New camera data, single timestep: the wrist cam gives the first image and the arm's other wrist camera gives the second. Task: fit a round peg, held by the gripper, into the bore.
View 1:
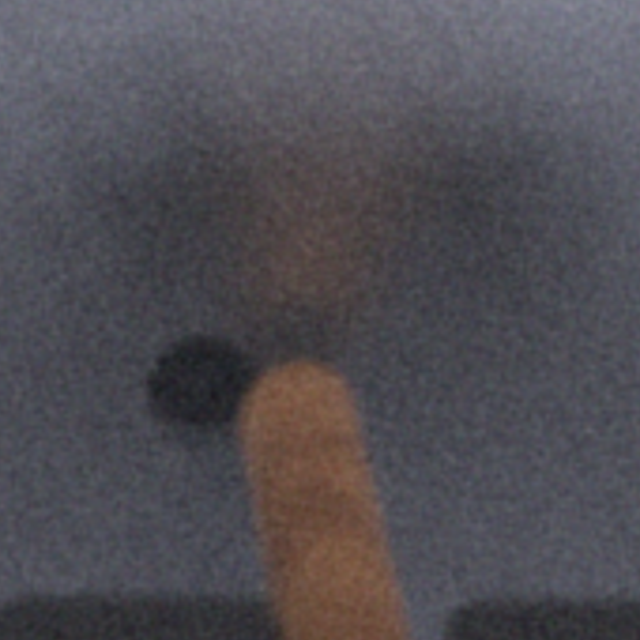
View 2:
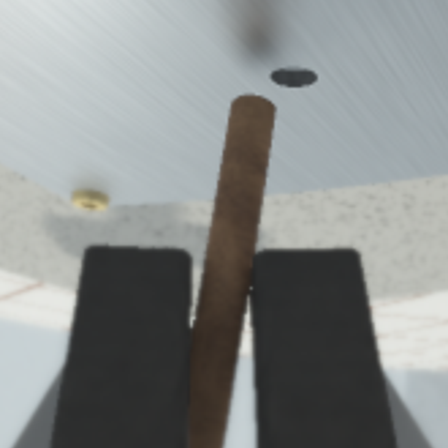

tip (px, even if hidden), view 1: (296, 411)
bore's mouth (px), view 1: (202, 393)
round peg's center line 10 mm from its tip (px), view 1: (327, 565)
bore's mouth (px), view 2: (293, 77)
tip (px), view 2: (254, 102)
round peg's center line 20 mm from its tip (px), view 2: (219, 319)
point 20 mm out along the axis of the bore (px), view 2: (286, 294)
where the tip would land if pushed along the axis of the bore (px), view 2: (255, 77)
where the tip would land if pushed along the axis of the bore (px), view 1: (295, 379)

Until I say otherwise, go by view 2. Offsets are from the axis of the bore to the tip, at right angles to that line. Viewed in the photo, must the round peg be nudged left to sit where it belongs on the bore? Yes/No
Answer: No

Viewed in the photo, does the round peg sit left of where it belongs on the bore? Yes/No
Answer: Yes

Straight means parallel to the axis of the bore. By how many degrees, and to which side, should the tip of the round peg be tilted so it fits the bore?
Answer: 5° to the left

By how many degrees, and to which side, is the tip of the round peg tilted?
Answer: 5° to the right

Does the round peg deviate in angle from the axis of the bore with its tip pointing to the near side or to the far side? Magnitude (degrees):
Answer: far side, 2 degrees

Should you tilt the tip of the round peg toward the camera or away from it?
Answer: toward

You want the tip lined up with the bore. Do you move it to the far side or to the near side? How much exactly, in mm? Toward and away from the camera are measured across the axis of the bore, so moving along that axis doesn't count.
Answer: near side, 0.3 mm

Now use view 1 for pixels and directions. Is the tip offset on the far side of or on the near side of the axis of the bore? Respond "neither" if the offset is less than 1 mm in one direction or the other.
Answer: neither
